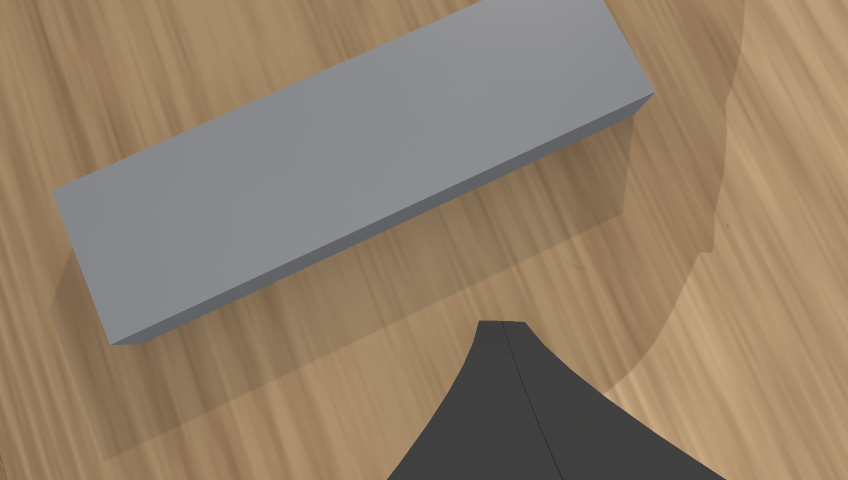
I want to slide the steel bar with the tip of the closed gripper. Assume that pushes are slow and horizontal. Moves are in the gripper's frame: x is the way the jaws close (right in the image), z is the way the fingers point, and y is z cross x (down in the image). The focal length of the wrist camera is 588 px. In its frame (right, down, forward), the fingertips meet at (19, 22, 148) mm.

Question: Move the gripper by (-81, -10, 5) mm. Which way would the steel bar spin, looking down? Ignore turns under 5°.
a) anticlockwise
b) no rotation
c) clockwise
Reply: c
